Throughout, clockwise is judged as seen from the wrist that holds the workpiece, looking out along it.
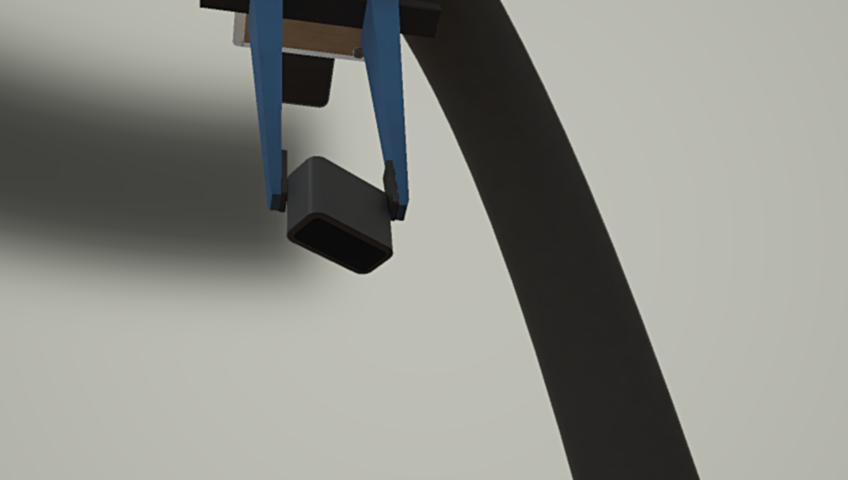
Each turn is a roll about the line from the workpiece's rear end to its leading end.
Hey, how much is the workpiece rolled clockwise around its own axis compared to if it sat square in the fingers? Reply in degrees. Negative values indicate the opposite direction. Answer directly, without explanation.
-31

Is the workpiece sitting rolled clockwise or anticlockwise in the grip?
anticlockwise
